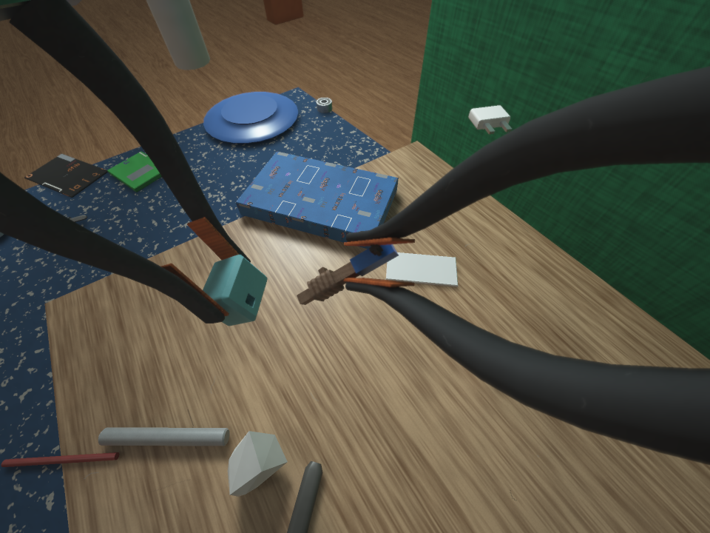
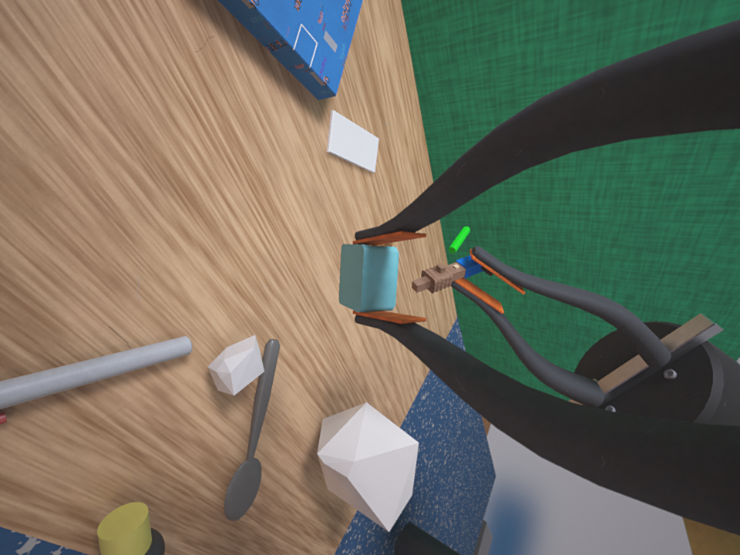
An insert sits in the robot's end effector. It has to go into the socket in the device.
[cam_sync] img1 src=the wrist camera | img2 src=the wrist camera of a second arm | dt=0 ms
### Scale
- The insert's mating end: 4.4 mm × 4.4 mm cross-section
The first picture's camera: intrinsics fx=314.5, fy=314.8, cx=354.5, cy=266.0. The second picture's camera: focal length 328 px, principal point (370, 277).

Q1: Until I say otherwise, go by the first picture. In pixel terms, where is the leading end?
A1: (300, 300)
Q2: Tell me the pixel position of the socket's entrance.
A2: (250, 300)
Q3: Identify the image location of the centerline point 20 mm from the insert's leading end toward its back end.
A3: (339, 278)
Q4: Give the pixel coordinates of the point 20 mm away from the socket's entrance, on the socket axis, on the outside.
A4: (286, 291)
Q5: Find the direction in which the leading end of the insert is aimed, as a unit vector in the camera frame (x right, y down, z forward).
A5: [-0.84, 0.49, 0.22]
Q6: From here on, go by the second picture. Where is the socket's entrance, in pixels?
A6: (381, 288)
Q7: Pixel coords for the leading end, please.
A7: (414, 286)
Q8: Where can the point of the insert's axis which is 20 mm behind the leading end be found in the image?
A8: (447, 274)
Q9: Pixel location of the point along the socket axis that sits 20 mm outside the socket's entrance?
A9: (419, 288)
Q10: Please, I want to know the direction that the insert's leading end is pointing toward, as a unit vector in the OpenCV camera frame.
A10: [-0.88, 0.30, -0.37]
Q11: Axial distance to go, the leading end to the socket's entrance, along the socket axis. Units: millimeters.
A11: 22.3 mm
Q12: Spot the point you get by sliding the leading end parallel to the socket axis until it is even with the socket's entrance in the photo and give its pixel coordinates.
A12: (373, 287)
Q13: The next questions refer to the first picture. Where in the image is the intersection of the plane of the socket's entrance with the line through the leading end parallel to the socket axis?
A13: (261, 309)
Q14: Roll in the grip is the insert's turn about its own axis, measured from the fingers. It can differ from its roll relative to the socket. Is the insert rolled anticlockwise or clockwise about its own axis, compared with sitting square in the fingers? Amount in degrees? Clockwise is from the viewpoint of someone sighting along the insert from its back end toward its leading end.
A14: Unclear from this view: somewhere between 20° clockwise and 8° anticlockwise. A closer look or another angle would help.
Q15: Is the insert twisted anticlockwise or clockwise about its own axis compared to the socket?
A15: anticlockwise
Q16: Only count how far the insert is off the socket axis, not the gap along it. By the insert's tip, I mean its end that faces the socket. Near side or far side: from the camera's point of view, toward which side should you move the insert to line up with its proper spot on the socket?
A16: Near side
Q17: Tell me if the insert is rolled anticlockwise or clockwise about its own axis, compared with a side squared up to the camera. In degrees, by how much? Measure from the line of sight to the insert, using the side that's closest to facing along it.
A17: Unclear from this view: somewhere between 48° clockwise and 14° clockwise. A closer look or another angle would help.
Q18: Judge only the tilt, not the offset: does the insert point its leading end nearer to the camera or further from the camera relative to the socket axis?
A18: nearer
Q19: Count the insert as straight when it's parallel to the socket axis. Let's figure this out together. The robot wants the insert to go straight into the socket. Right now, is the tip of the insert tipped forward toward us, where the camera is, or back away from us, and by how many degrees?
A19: Forward toward us, 10 degrees.
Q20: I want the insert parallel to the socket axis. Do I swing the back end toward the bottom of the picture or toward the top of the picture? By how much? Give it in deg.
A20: 16° down
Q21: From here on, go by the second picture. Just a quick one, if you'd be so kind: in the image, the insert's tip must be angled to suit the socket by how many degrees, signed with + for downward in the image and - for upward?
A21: -18°
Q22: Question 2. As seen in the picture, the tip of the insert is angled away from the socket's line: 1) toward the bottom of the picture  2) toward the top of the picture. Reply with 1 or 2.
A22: 1
